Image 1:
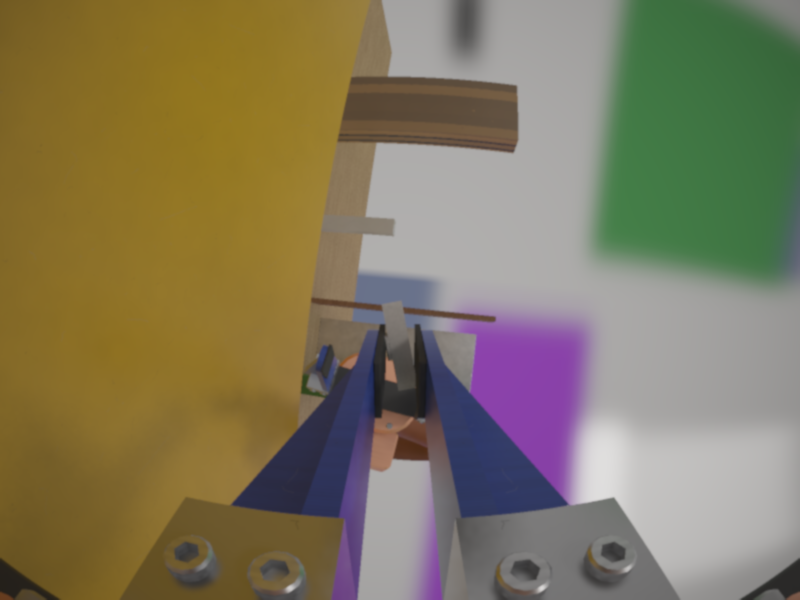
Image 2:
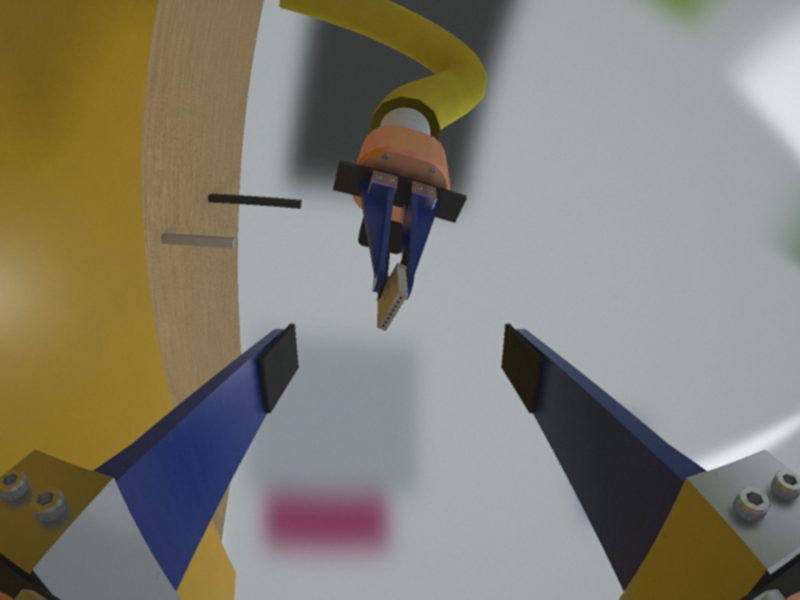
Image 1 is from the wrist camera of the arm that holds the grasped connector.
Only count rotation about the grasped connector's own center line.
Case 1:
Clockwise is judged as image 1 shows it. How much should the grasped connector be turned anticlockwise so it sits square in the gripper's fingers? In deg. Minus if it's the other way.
-11
